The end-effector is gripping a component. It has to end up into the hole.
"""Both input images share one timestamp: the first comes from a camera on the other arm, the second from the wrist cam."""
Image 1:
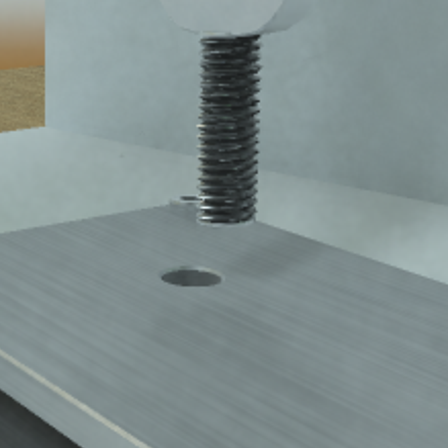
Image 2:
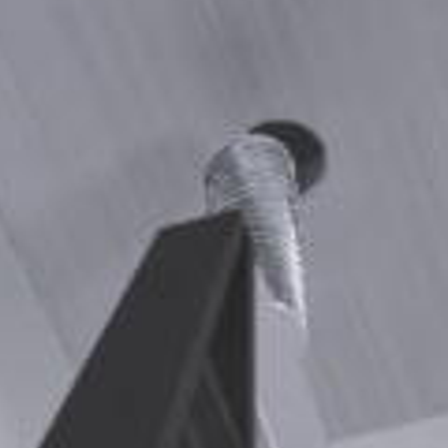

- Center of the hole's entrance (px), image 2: (279, 162)
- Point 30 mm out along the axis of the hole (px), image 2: (278, 358)
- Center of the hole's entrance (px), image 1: (191, 276)
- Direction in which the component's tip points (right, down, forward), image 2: [-0.01, -0.58, 0.81]

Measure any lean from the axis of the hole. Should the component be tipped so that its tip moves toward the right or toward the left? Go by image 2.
Its tip should move toward the right.

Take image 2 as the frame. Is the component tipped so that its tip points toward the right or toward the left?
Its tip points toward the left.

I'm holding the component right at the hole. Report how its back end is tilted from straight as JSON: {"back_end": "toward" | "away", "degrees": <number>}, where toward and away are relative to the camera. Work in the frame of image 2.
{"back_end": "away", "degrees": 1.6}

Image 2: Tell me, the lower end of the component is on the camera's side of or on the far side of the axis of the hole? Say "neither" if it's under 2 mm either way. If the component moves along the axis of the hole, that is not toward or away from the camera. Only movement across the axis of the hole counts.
Camera's side

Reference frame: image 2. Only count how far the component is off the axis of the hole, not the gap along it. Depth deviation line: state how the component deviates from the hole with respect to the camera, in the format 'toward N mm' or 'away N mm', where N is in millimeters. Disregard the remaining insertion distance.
toward 4.4 mm
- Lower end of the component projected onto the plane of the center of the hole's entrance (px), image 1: (221, 284)
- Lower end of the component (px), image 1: (226, 221)
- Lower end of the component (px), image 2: (249, 170)
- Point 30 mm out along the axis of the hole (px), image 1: (206, 48)
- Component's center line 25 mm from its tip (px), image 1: (231, 19)
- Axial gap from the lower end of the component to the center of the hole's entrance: 8.8 mm
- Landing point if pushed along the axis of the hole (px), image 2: (251, 120)

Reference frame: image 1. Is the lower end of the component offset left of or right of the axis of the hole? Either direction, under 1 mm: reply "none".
Right

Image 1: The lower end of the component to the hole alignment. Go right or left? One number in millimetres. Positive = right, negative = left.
-4.0

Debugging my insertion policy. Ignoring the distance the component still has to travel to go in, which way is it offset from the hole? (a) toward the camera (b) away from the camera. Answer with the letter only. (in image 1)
a
